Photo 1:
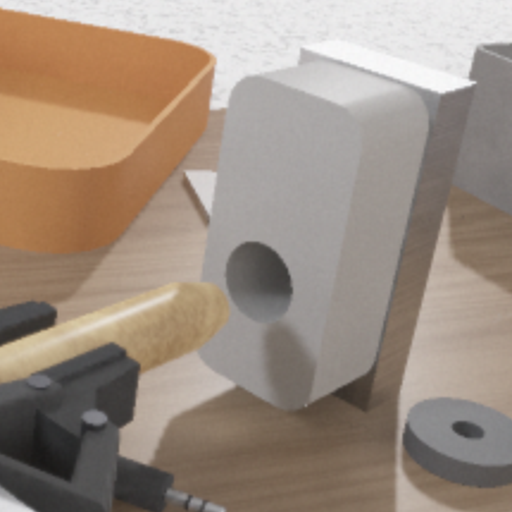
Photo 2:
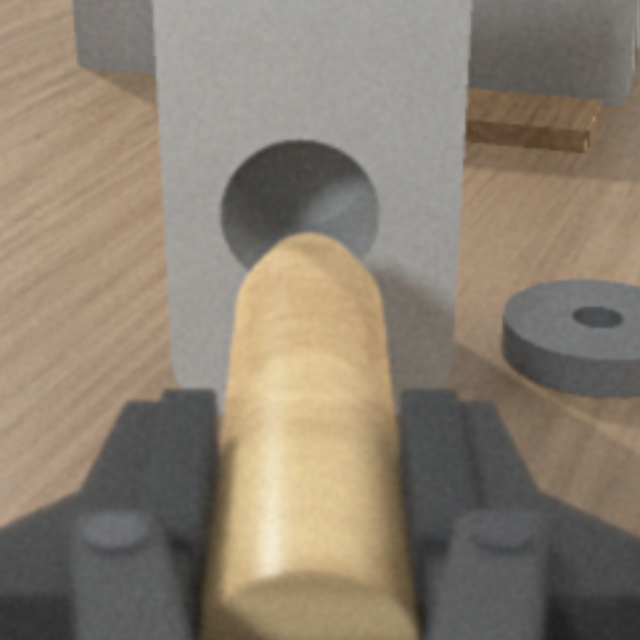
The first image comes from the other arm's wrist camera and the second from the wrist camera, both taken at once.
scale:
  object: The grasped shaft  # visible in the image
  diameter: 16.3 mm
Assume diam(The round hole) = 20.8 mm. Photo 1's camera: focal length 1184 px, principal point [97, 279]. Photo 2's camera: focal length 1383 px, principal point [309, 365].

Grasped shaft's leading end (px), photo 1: [211, 305]
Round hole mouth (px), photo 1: [258, 282]
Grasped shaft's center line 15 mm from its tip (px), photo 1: [168, 323]
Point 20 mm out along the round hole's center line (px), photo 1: [205, 303]
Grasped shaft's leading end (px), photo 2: [309, 277]
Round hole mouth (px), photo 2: [300, 216]
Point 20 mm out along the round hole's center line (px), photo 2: [299, 278]
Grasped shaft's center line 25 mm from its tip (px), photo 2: [309, 376]
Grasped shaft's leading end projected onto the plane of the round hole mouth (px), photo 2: [309, 218]
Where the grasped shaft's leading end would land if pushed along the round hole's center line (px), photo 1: [261, 285]
